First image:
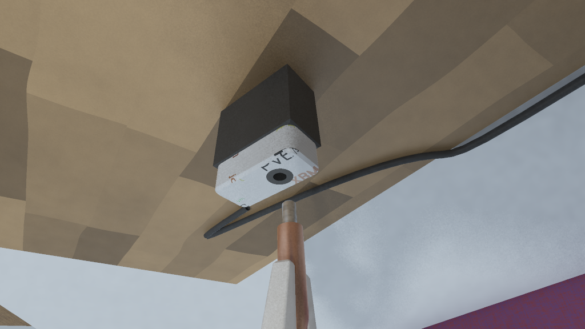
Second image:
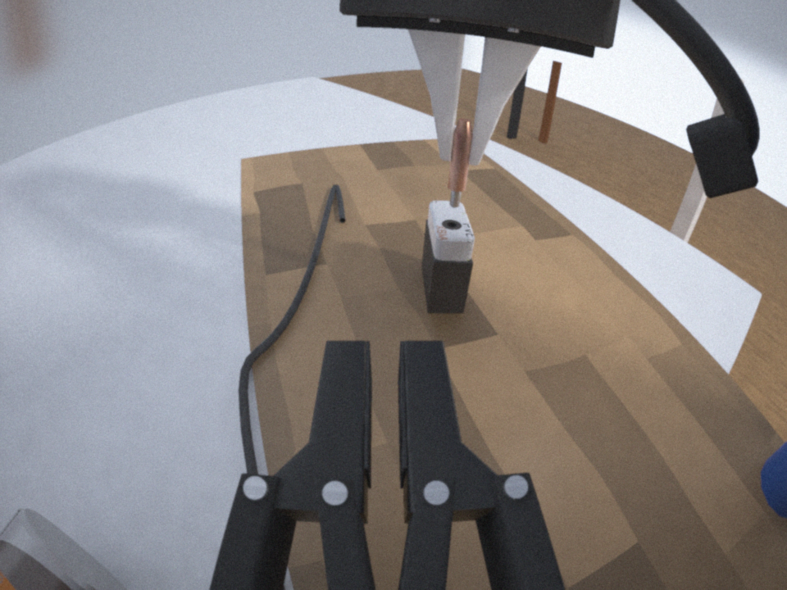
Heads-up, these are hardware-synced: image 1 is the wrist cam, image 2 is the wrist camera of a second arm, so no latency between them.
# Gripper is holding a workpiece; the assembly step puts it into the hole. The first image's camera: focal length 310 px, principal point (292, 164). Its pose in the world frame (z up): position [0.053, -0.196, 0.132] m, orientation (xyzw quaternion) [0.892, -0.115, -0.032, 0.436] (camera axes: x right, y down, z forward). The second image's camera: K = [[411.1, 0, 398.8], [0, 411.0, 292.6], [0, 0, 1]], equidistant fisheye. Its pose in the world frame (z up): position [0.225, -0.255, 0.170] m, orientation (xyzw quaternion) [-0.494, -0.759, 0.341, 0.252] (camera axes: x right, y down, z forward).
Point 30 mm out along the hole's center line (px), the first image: (281, 243)
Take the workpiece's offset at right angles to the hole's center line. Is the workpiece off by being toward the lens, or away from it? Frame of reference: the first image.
Toward the lens, 1.6 mm.
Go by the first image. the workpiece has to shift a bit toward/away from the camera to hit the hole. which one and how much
away, 1.6 mm
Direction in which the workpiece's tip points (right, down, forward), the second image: [-0.05, 0.77, 0.64]
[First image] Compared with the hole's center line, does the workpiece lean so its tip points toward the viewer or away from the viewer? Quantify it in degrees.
0°
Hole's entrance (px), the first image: (279, 176)
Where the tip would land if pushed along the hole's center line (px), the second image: (451, 227)
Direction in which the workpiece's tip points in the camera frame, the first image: [-0.04, -0.79, 0.62]
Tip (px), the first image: (288, 202)
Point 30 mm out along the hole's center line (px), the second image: (458, 176)
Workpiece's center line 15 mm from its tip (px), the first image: (290, 238)
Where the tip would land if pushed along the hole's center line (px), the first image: (287, 174)
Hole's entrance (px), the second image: (451, 224)
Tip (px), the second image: (454, 206)
